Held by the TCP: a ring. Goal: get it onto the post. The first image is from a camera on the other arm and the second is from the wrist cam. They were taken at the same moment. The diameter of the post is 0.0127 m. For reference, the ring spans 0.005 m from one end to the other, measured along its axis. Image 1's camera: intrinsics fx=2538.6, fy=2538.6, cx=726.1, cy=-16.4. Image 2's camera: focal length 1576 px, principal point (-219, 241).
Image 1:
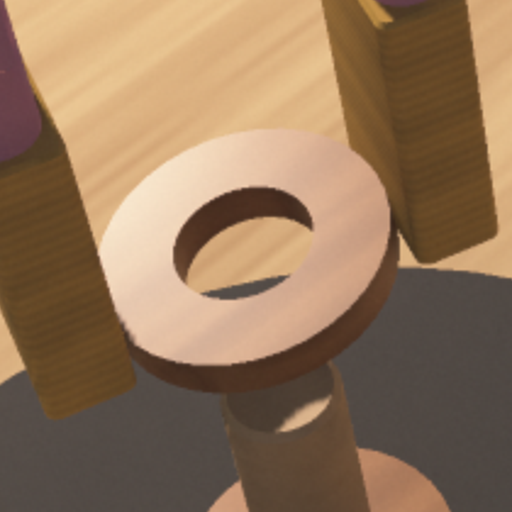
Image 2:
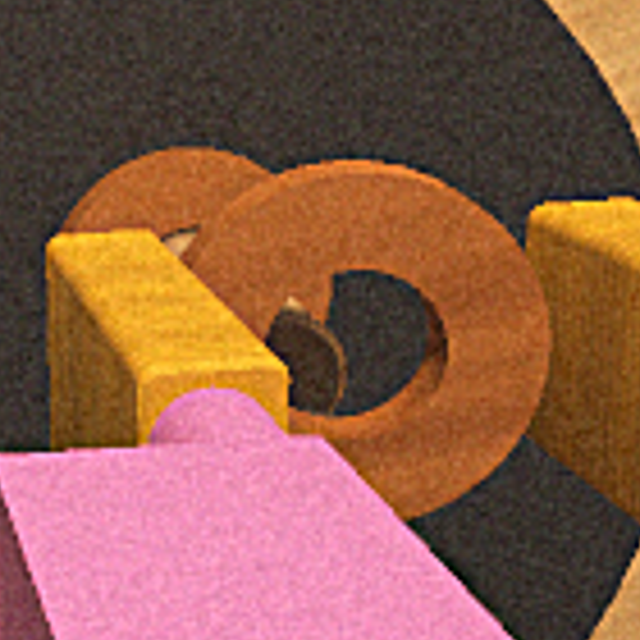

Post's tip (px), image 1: (280, 389)
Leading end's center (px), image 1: (255, 272)
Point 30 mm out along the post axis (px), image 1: (232, 193)
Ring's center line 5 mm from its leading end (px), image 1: (243, 242)
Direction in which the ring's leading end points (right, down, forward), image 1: [0.12, 0.69, 0.71]
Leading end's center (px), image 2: (338, 336)
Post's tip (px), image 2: (279, 380)
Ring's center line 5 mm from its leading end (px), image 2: (354, 355)
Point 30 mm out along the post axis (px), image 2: (408, 514)
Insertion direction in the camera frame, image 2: [0.00, -0.24, 0.97]
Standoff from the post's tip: 10 mm
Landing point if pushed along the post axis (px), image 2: (299, 303)
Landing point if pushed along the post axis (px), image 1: (270, 335)
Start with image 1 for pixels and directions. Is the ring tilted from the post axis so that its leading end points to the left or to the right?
Right
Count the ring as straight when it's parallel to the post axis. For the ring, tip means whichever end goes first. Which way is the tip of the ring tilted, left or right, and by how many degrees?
Right, 5 degrees
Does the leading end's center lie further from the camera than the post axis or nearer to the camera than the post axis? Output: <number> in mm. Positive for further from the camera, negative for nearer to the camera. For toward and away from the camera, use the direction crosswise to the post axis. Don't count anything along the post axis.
7
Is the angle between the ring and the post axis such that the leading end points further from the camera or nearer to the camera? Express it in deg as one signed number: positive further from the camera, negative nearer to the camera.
1
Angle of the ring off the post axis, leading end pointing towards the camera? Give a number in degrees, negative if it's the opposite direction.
-1
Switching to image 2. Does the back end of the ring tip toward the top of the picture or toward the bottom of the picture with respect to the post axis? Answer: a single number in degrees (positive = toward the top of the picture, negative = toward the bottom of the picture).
-1
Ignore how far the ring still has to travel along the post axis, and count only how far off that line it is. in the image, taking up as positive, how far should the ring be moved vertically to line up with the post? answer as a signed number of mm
-7 mm
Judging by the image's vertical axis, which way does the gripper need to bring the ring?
Down
